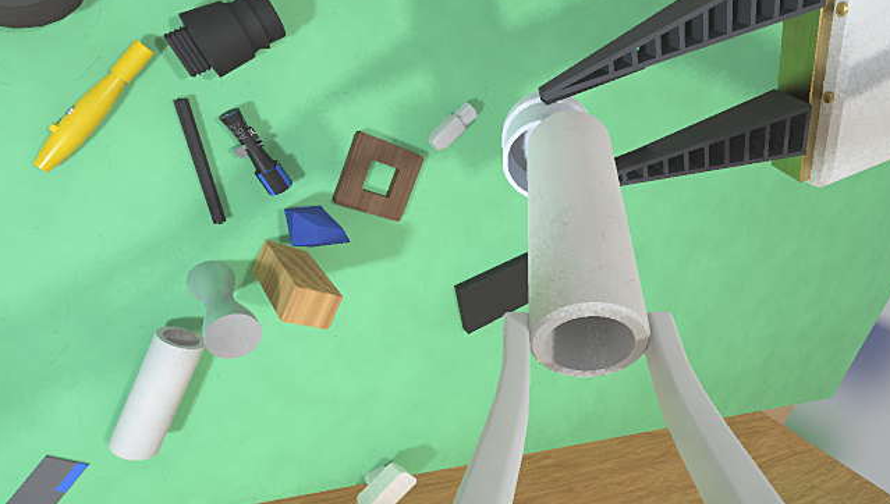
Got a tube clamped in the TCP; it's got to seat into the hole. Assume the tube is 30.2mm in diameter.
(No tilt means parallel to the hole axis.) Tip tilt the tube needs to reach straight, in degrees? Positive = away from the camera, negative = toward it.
+5°
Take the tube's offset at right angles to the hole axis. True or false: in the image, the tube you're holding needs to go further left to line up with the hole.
True
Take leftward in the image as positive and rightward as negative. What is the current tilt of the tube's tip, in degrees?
2°
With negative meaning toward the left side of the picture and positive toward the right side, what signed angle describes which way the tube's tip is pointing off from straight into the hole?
-2°
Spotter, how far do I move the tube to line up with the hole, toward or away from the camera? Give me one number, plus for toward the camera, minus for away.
-7.1 mm
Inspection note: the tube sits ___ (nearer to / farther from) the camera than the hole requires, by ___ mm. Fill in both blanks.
Nearer to, 7.1 mm
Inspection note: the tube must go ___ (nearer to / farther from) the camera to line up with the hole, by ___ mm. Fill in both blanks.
Farther from, 7.1 mm
